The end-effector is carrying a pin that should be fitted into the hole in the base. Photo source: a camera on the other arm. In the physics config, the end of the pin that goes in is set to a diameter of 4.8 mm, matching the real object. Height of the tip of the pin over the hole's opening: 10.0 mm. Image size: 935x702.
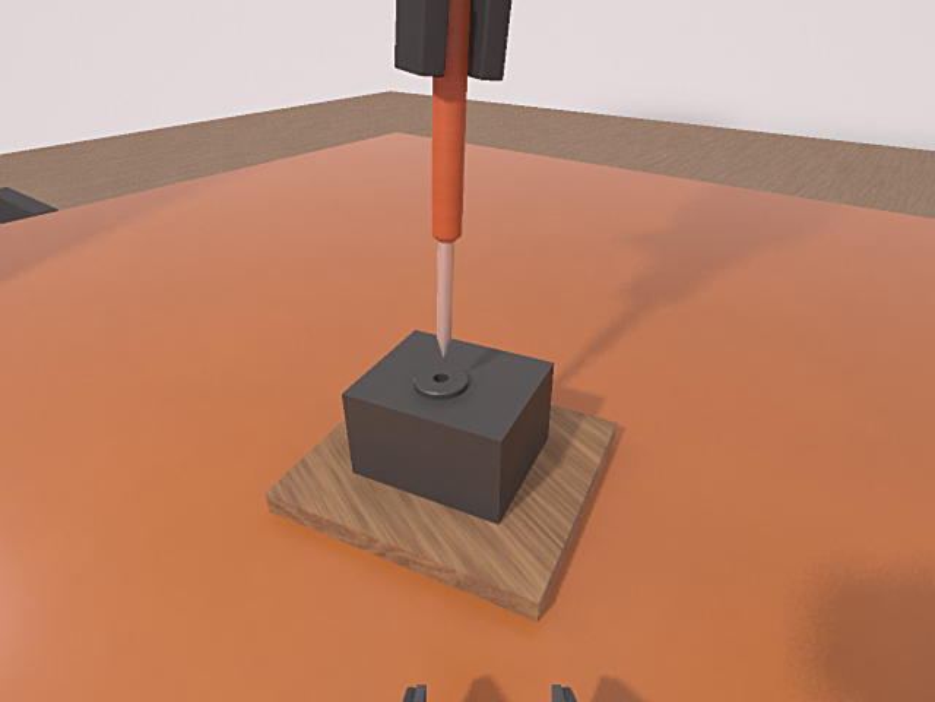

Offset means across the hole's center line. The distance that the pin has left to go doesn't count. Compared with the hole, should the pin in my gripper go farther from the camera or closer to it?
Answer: It should go farther from the camera.

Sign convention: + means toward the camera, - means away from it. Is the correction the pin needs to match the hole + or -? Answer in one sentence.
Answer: The correction is -.

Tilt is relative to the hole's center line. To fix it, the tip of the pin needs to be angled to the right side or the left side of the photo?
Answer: It needs to be angled to the right side.

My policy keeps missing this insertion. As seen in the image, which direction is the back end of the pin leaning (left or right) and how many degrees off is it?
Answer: Right, 2.8 degrees

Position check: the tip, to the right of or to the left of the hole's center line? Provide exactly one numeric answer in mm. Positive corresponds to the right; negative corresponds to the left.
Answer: 1.1

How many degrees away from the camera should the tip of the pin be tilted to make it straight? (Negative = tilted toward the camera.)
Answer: 2.2°
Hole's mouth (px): (440, 378)
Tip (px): (443, 356)
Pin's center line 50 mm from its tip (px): (447, 199)
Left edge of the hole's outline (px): (432, 378)
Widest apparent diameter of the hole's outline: 16 px
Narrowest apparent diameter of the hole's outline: 9 px
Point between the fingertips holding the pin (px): (447, 74)
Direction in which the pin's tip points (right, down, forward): [-0.04, 0.88, 0.48]
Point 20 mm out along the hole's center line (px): (439, 324)
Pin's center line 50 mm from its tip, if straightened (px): (438, 201)
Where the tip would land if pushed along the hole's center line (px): (444, 382)
